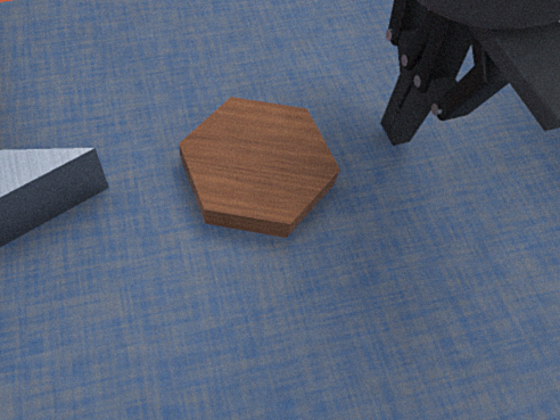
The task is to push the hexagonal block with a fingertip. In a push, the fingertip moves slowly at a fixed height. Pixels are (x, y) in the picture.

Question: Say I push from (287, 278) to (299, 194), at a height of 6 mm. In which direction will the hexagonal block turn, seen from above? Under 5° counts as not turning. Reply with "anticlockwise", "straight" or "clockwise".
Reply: anticlockwise
